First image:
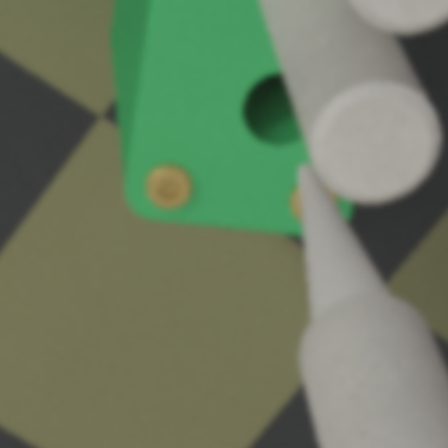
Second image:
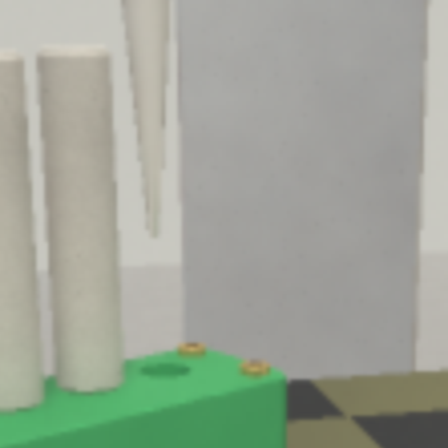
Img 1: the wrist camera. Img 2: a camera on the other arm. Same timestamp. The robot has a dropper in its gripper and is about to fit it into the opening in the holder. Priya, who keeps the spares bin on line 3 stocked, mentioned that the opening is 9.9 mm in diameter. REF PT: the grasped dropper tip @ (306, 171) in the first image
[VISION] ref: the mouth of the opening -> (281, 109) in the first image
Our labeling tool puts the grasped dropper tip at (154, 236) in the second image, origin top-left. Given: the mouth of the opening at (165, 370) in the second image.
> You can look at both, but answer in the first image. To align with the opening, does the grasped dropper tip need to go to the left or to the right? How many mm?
Left, 0.6 mm
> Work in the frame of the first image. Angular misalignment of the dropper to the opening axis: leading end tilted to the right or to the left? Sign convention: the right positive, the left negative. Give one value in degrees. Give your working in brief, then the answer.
Leading end at (306, 171)
50 mm back along its center line: (370, 368)
If it were straight, that would be at (369, 369)
The difference has a component of 1.6 px to the right
At about 11.0 px/mm, that's 1.6 / 11.0 = 0.1 mm
Its rear end leans asin(0.1 / 50) = 0° that way
So: 0
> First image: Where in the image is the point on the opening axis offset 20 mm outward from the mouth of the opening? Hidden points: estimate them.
(299, 166)
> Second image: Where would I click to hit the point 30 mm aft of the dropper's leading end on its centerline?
(148, 64)
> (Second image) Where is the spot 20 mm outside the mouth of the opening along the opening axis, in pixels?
(161, 265)
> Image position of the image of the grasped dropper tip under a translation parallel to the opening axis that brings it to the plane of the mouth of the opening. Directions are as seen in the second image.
(158, 372)
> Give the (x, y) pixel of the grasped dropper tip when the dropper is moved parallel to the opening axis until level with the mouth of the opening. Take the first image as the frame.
(282, 96)
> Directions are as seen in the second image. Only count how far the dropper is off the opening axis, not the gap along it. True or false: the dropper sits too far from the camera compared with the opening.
False
